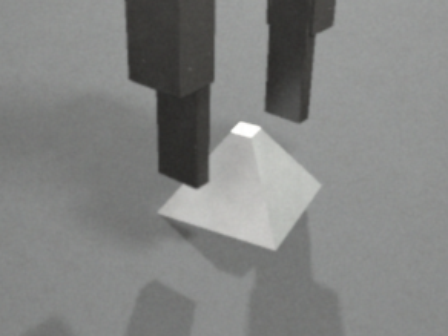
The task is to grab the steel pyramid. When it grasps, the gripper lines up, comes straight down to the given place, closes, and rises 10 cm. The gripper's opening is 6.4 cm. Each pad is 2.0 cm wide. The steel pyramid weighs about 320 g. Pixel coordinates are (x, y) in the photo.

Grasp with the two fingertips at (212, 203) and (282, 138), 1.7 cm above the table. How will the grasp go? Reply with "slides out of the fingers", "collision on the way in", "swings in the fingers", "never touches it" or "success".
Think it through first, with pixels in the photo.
Way in: clear.
The fingers overlap it by 1.8 cm from their tips.
They meet a corner or a slope.
That's too steep for friction to hold.
Answer: slides out of the fingers
